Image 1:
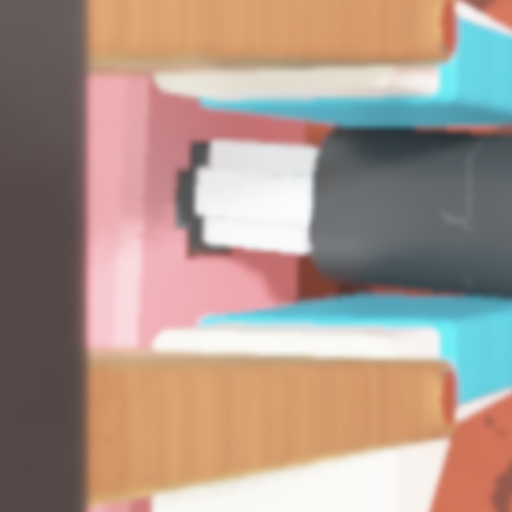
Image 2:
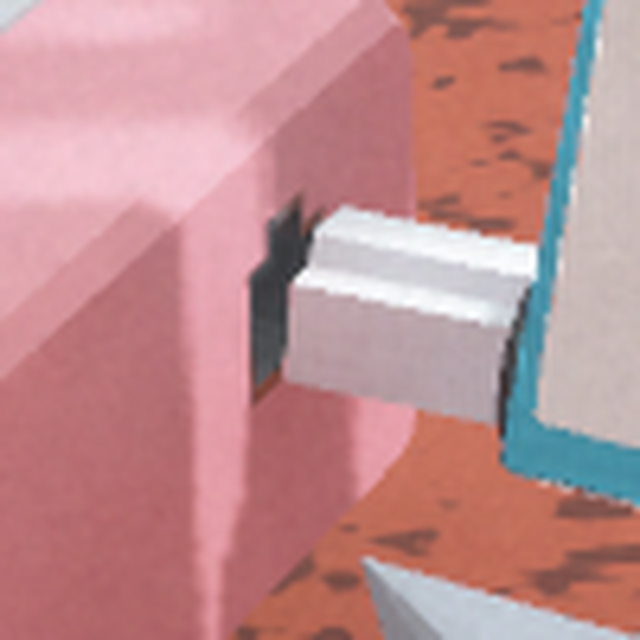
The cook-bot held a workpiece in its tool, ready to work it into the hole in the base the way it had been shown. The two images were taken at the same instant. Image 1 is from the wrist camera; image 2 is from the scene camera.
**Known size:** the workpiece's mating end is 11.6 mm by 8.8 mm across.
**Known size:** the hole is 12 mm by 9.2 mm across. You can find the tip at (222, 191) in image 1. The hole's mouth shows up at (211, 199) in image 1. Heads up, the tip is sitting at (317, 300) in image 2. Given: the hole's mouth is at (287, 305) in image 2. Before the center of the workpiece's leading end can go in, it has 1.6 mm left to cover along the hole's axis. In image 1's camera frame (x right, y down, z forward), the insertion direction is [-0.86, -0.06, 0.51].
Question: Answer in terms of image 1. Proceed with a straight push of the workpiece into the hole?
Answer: Not yet. Swing the workpiece's back end 6 degrees toward the viewer, pivoting on its tip. Shift the workpiece 1.1 mm toward the bottom of the picture. Then guide it straight in.
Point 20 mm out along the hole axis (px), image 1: (353, 210)
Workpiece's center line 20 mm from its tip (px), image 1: (374, 204)
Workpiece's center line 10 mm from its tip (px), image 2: (467, 331)
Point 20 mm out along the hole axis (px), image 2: (592, 334)
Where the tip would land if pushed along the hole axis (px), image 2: (293, 298)
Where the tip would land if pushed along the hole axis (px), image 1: (211, 190)
